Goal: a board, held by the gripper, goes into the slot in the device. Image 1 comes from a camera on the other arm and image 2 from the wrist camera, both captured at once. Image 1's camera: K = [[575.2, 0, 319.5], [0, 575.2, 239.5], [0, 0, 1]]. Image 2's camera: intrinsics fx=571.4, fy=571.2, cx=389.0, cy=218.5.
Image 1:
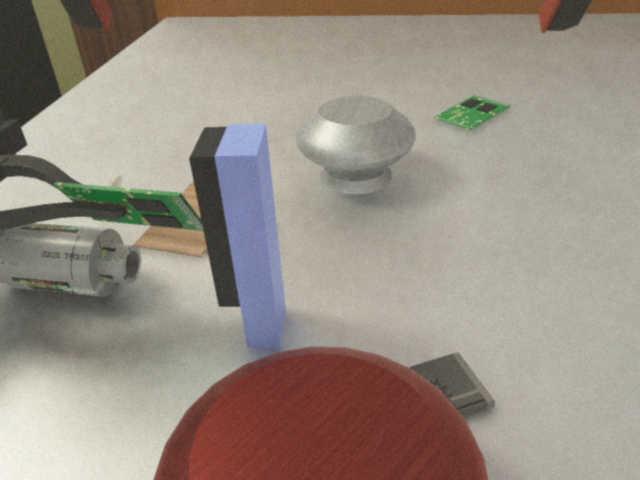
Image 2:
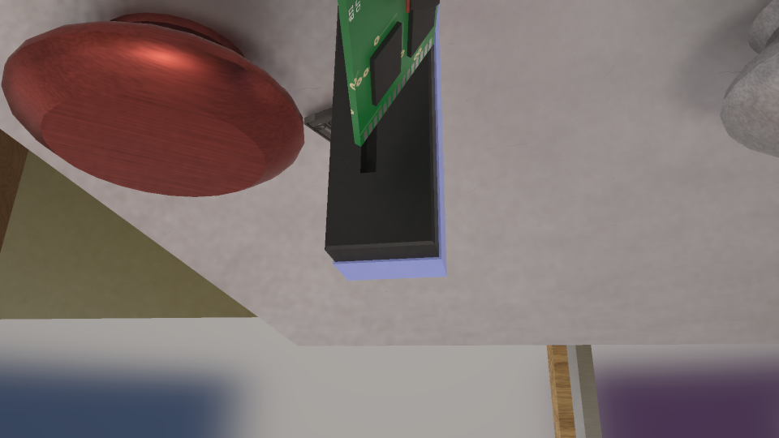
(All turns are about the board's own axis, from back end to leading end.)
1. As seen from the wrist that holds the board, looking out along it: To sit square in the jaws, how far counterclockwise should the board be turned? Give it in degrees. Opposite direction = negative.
31
